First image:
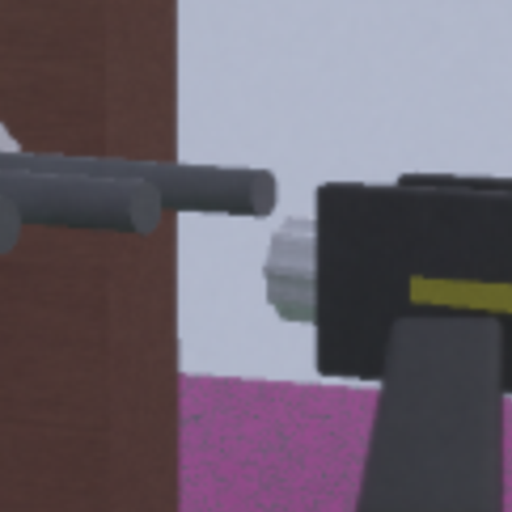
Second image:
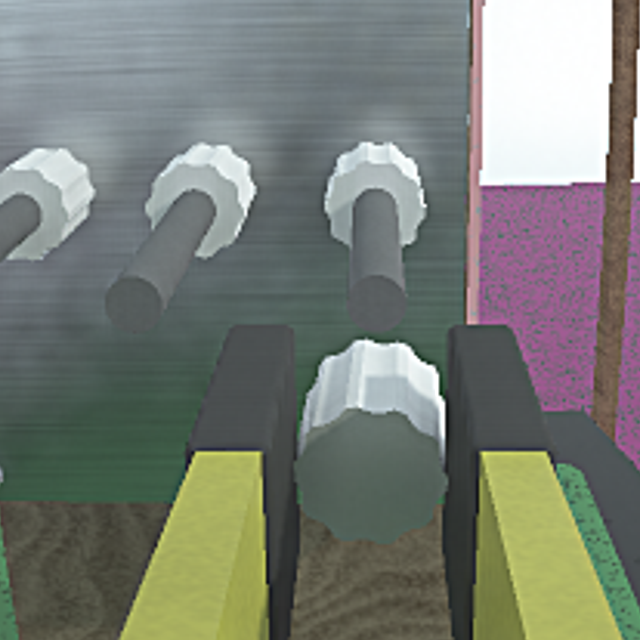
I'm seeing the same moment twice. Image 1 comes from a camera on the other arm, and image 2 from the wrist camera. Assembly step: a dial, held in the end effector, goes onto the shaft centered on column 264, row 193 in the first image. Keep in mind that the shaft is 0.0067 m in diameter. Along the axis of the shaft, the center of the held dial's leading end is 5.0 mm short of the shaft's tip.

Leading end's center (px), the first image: [294, 266]
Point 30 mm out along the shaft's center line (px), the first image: [455, 207]
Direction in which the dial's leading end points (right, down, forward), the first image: [-0.88, -0.15, 0.45]
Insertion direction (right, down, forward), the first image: [-0.90, -0.11, 0.42]
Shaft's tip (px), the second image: [376, 304]
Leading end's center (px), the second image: [376, 403]
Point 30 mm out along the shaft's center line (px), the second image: [378, 404]
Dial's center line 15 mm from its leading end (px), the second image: [371, 464]
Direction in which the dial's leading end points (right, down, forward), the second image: [0.04, -0.39, 0.92]
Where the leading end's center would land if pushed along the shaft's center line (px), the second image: [376, 386]
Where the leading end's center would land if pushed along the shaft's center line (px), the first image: [264, 264]

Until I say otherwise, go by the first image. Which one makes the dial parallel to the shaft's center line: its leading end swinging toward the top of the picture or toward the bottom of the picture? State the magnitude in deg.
Down, 2 deg

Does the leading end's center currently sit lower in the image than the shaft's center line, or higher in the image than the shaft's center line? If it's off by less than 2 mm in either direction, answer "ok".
Lower

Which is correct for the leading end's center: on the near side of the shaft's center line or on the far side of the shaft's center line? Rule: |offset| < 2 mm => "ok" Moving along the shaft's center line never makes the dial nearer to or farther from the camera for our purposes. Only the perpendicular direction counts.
ok

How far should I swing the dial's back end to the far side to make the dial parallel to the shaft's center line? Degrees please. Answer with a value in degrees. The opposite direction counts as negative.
2

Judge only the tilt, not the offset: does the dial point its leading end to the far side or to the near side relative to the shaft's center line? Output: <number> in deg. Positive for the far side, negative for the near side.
2

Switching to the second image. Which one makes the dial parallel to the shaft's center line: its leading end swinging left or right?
Left

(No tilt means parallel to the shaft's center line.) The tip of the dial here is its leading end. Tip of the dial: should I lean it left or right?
Left.
